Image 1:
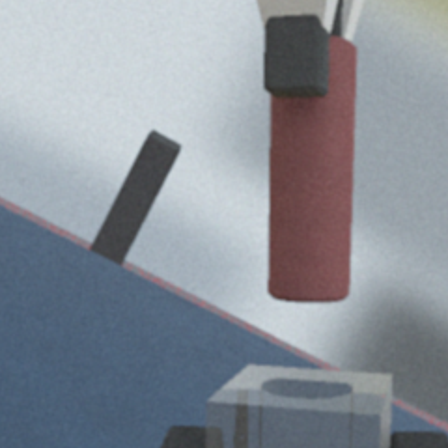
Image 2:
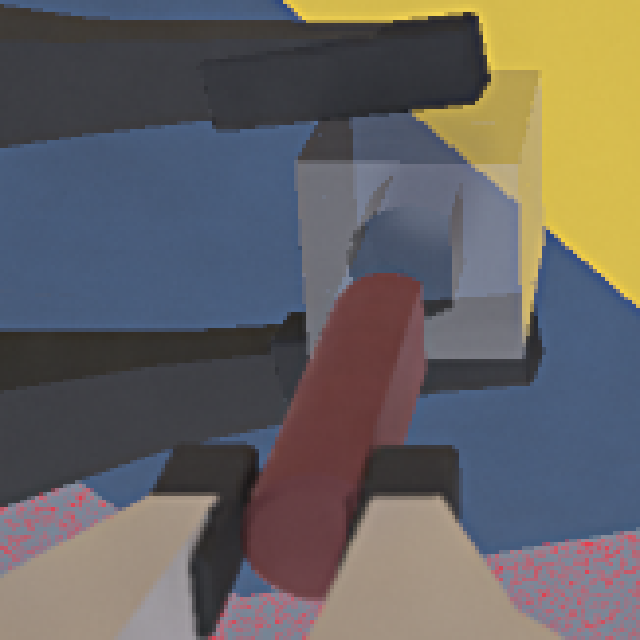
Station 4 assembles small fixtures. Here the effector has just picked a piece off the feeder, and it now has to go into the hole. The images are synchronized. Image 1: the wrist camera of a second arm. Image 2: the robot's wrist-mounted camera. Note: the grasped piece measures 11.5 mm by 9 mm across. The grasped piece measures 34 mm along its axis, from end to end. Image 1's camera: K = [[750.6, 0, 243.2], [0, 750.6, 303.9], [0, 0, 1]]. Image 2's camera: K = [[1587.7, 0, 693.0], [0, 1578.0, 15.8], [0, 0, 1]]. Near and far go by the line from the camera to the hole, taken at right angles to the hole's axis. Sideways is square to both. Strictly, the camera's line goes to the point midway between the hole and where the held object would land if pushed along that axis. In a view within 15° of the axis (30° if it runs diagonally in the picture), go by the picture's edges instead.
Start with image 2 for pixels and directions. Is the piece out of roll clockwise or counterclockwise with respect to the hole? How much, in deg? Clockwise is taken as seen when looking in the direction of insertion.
0°
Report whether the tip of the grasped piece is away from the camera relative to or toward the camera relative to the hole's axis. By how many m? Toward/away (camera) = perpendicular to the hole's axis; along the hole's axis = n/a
0.0000 m
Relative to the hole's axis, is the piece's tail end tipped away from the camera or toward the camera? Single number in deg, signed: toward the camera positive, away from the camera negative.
0
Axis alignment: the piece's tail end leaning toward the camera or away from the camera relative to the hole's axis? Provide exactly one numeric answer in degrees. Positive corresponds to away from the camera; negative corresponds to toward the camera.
0
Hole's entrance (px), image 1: (306, 386)
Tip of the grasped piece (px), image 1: (308, 298)
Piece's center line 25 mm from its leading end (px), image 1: (312, 114)
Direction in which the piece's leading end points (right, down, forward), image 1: [-0.01, 0.99, 0.14]
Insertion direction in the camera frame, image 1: [-0.01, 0.99, 0.14]
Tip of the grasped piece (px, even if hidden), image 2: (390, 322)
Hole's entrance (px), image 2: (411, 262)
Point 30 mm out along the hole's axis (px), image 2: (356, 422)
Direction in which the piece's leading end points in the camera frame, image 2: [-0.01, -0.31, 0.95]
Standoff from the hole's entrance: 0.0126 m
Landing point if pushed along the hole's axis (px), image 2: (411, 262)
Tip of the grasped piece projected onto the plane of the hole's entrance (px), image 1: (306, 386)
